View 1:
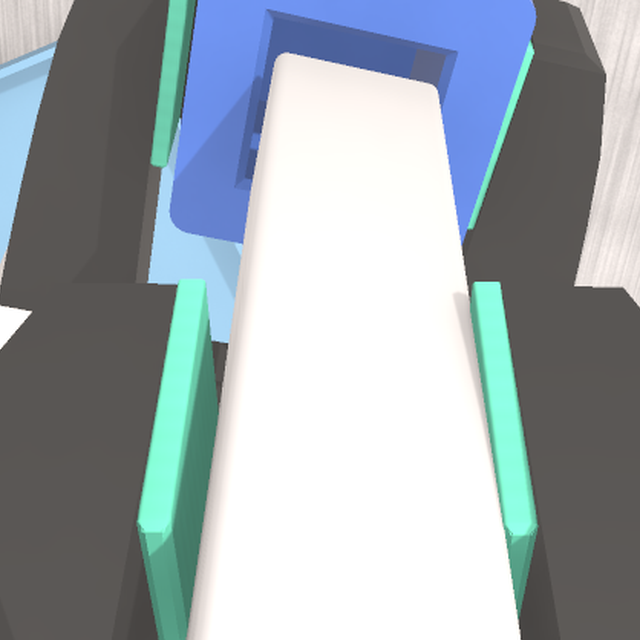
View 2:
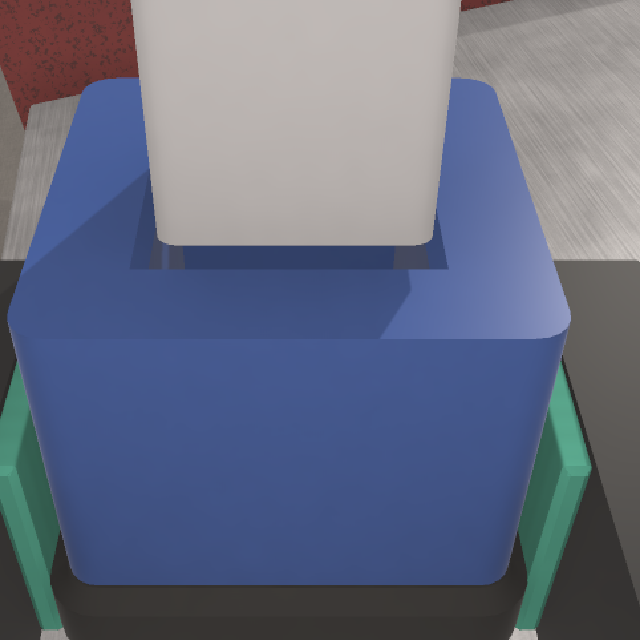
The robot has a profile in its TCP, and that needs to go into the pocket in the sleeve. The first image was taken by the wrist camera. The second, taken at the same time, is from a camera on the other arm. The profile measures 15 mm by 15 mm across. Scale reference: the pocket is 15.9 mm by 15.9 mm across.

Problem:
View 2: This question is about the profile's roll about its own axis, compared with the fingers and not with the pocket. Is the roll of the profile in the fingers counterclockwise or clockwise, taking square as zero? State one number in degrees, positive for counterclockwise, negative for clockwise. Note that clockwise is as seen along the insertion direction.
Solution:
-12
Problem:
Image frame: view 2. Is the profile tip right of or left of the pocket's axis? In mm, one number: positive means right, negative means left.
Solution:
0.3
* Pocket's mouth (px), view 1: (341, 122)
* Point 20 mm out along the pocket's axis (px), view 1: (340, 227)
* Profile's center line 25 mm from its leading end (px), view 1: (339, 289)
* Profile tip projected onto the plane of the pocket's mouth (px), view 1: (341, 137)
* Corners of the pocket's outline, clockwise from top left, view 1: (273, 20), (447, 58), (402, 214), (244, 182)
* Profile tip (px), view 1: (341, 145)
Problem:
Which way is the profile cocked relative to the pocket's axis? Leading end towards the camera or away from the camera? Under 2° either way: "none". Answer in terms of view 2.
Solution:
none
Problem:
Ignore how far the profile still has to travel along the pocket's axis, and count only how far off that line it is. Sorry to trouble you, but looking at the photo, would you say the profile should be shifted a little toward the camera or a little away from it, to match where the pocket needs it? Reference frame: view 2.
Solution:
away
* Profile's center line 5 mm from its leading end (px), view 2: (294, 92)
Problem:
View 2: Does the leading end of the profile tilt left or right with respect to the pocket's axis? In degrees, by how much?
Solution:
0°
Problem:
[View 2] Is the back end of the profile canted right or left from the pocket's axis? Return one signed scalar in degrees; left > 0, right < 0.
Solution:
0
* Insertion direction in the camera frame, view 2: [0.00, 0.73, 0.68]
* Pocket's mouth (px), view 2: (289, 185)
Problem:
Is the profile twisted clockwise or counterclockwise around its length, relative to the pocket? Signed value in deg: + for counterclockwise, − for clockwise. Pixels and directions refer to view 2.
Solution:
0
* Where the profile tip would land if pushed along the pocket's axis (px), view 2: (294, 197)
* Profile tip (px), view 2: (294, 171)
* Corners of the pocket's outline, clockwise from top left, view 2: (171, 122), (406, 122), (431, 260), (146, 260)
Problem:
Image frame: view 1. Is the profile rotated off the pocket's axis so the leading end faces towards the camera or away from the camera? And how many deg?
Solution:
0°
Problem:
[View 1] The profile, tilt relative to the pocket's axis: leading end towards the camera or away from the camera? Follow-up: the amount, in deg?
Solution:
0°
